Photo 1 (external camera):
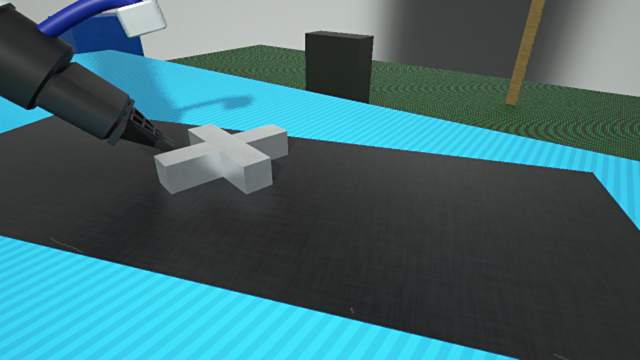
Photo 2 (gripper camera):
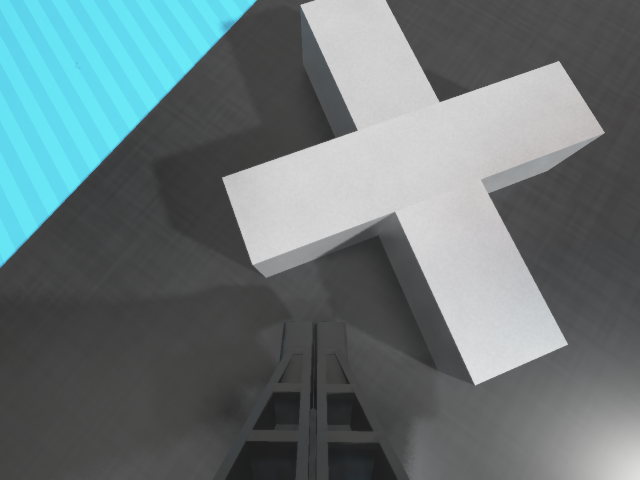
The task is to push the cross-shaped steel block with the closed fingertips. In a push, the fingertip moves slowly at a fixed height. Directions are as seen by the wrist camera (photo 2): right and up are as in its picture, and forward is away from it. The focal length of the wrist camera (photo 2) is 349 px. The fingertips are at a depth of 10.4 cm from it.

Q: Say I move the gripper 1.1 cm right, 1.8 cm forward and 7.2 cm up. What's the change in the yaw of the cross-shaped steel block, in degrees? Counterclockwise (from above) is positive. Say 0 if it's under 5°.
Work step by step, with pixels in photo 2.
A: The push goes from [314, 332] to [348, 111].
In photo 2, it goes mostly up.
The center of mass is at [406, 173].
The push's line passes left of the center of mass.
Pushing up, left of the center of mass, turns it clockwise.
Answer: -36
